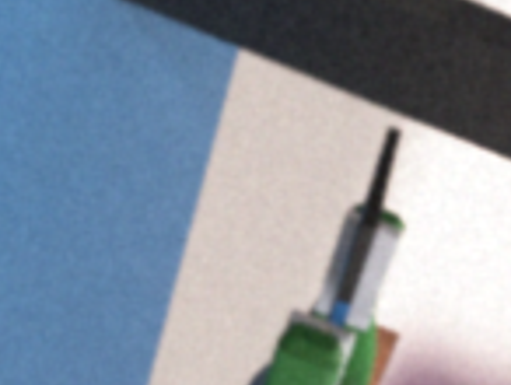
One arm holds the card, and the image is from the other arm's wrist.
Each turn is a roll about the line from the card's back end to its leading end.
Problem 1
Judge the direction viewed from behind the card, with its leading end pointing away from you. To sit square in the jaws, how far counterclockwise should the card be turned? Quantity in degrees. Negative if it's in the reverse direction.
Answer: 7.7
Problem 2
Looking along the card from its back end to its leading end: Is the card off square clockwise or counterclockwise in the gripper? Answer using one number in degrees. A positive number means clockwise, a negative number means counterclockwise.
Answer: 7.7
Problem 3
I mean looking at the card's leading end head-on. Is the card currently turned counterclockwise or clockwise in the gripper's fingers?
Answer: counterclockwise
